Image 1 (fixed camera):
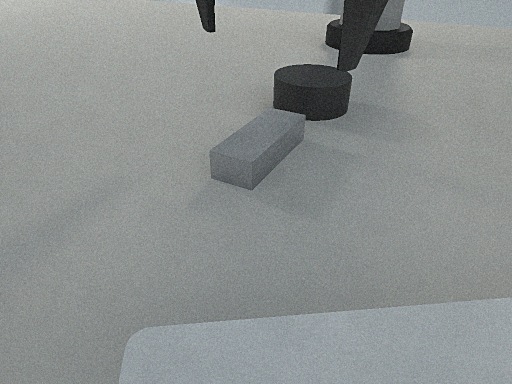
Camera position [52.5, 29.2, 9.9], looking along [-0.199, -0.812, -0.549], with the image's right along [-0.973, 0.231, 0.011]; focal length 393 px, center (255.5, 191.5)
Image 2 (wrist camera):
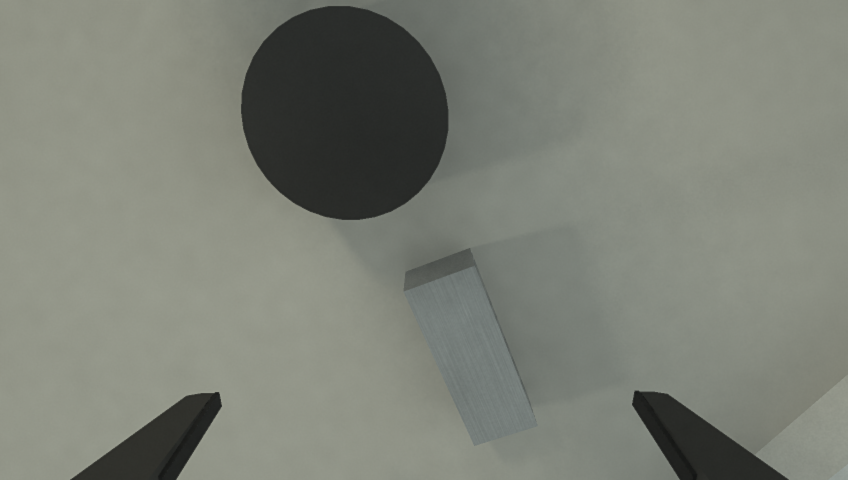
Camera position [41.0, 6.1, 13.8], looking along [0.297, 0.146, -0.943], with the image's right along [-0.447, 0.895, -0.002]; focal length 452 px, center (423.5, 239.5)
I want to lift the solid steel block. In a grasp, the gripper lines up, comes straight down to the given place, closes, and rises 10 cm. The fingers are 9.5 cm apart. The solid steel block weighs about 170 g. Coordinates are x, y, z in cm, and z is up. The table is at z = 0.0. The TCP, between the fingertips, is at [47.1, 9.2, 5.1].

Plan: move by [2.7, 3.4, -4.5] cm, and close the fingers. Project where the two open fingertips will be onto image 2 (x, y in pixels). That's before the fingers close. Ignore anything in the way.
[342, 406] and [610, 405]

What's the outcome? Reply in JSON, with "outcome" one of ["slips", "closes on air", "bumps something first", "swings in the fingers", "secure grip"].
{"outcome": "secure grip"}
